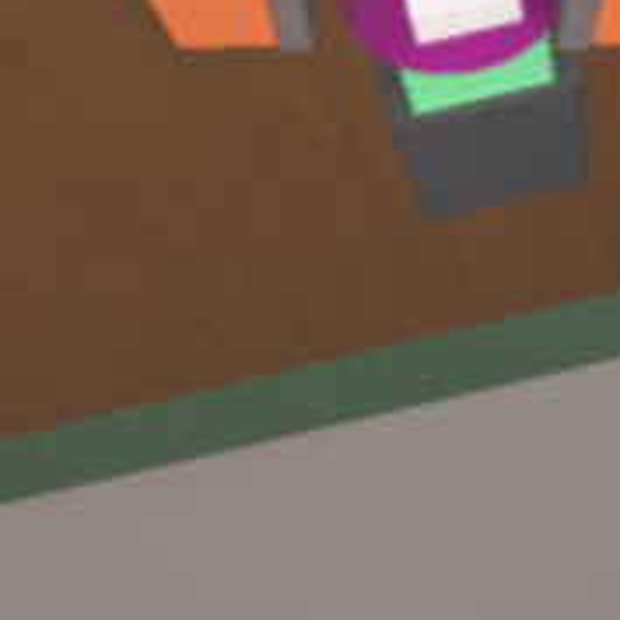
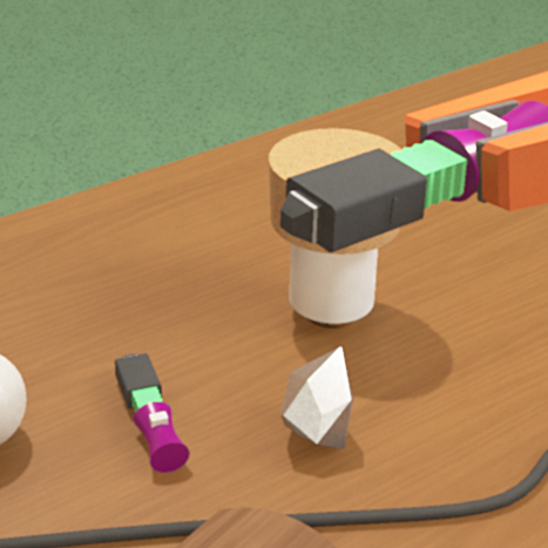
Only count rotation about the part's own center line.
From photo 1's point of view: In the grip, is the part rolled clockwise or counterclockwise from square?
Counterclockwise

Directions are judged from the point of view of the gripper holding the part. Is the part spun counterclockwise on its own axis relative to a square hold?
Yes

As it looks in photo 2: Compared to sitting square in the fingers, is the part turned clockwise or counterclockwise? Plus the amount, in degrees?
Clockwise, 12 degrees

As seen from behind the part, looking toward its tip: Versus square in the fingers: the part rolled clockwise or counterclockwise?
Counterclockwise
